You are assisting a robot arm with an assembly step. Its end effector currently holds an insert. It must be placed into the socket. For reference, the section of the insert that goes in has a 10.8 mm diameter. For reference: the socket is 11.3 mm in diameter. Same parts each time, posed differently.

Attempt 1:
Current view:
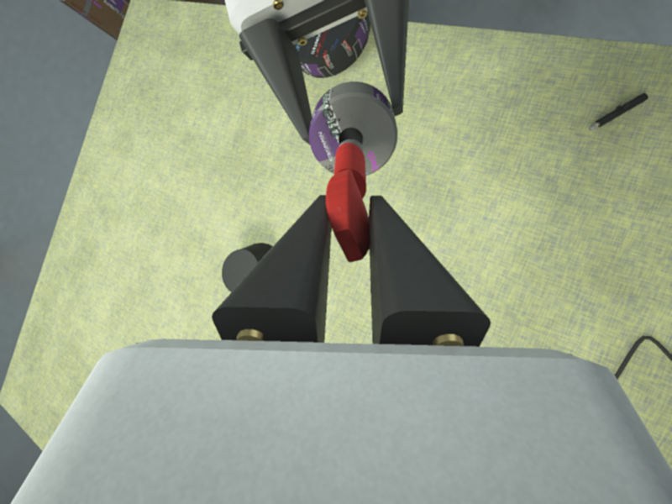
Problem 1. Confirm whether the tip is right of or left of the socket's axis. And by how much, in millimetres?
0.0 mm

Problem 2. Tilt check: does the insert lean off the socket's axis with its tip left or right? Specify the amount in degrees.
0°

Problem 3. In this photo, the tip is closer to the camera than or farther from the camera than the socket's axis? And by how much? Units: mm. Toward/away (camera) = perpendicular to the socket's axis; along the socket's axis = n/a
Closer, 0.2 mm

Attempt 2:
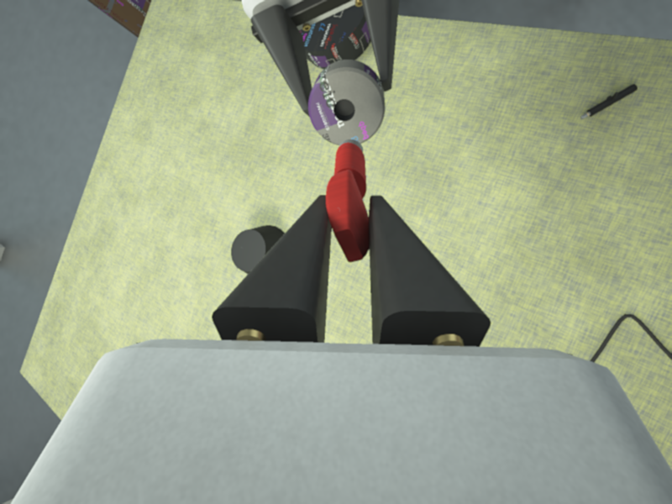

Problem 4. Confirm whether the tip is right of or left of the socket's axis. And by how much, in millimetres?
Right, 5.5 mm

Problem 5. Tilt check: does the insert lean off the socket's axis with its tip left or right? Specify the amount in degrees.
Left, 2°

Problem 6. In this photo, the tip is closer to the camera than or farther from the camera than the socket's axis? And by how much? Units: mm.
Farther, 0.6 mm

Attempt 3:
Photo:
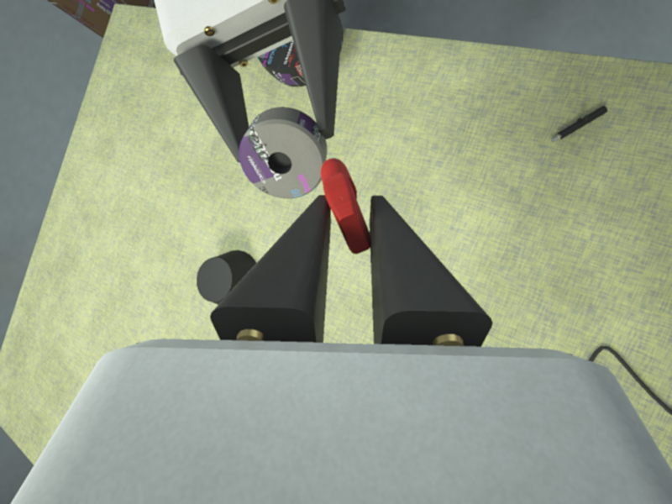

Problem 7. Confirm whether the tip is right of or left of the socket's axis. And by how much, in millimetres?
Right, 24.0 mm

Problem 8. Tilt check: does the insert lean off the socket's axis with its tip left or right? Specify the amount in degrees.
Left, 5°

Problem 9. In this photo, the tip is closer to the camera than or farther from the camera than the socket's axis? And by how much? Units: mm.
Closer, 7.7 mm

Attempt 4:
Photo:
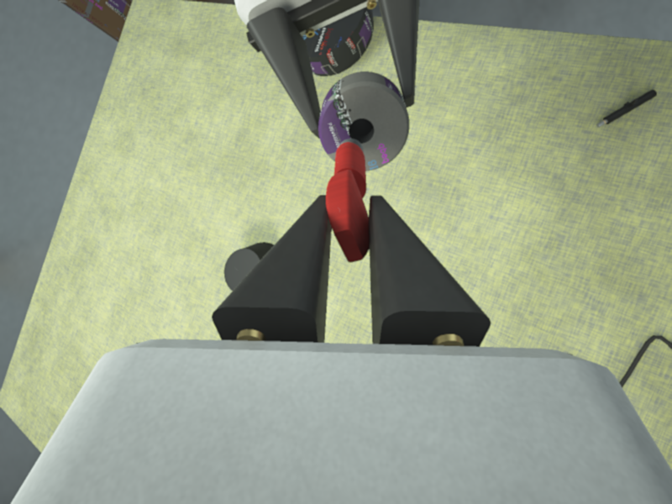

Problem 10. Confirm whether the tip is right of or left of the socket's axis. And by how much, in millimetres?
Left, 4.7 mm

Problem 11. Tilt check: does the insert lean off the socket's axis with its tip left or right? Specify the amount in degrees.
0°

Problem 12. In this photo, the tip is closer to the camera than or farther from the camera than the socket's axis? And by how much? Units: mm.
Farther, 3.7 mm
